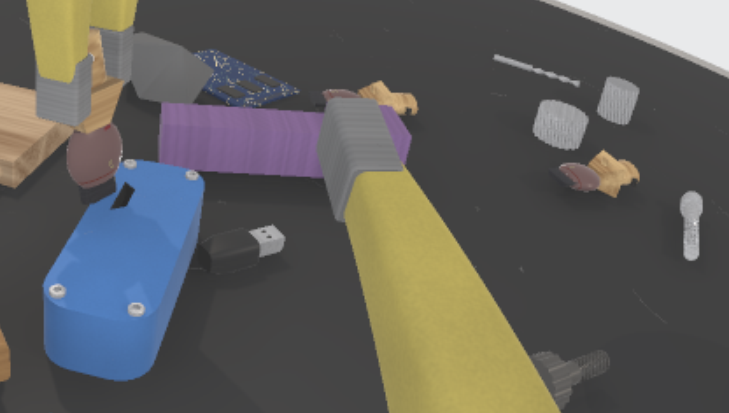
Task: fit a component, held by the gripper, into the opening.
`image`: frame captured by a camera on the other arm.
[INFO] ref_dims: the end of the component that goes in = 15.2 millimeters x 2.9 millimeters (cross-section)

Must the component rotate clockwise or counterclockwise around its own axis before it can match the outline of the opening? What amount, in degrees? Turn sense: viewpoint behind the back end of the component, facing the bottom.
33.0 degrees counterclockwise

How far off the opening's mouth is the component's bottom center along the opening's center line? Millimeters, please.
1.1 mm

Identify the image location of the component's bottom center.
(102, 196)

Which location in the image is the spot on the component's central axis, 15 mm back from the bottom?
(95, 156)

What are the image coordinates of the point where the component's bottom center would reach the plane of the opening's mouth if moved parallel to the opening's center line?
(102, 199)

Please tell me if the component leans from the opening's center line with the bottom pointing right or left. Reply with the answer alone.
Right

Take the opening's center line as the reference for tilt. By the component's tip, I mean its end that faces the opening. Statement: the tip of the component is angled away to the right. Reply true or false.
true

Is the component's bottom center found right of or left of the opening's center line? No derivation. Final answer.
Left

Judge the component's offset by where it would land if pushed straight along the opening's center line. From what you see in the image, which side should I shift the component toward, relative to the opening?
The right

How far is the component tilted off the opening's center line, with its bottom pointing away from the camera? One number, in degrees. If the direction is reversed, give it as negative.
-2.9

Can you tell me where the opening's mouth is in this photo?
(124, 196)

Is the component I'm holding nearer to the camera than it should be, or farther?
It's nearer than it should be.

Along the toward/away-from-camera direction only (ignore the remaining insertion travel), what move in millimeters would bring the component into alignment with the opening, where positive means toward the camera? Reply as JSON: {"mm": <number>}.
{"mm": -2.5}

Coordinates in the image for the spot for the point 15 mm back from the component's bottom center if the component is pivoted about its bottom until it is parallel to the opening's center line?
(103, 157)
